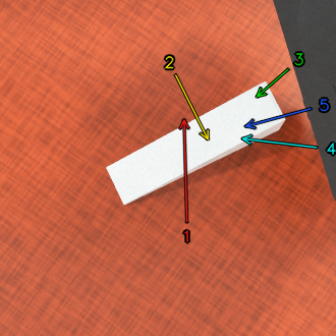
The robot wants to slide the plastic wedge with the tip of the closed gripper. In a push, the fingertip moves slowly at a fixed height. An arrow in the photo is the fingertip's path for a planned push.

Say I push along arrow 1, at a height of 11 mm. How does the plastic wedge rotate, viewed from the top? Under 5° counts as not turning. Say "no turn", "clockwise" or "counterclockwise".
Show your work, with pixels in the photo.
The push goes from (186, 222) to (184, 120).
In the photo, it goes mostly up.
The center of mass is at (214, 135).
The push's line passes left of the center of mass.
Pushing up, left of the center of mass, turns it clockwise.
Answer: clockwise
